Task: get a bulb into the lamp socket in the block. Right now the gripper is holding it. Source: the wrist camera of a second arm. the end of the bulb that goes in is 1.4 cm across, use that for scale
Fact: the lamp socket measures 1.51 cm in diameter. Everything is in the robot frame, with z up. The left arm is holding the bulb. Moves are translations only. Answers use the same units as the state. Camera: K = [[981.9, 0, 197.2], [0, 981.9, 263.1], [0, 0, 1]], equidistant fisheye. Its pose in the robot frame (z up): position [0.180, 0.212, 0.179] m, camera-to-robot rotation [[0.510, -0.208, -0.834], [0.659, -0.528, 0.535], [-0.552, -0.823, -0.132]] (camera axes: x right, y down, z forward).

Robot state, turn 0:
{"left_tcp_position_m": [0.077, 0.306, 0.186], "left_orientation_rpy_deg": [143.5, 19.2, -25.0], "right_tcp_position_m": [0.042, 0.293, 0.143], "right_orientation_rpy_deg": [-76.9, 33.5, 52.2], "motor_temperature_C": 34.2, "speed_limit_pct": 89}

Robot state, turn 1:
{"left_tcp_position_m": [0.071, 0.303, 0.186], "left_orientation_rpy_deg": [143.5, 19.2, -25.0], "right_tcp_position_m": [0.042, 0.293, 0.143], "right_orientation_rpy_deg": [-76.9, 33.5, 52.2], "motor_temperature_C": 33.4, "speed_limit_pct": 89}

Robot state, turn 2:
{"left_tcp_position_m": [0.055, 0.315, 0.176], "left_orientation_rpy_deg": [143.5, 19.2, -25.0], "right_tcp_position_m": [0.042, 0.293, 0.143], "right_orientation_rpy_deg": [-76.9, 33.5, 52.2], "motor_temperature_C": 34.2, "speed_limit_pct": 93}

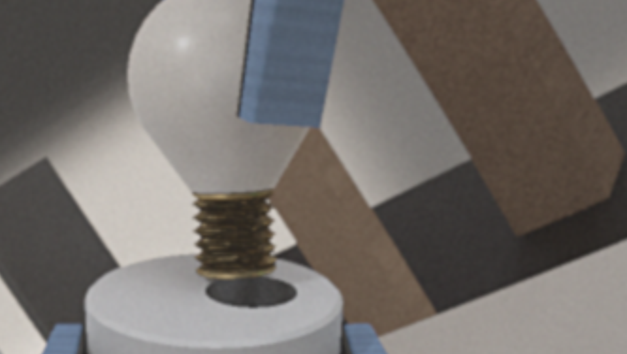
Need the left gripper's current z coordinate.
0.176 m

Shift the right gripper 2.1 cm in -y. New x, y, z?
[0.042, 0.272, 0.143]
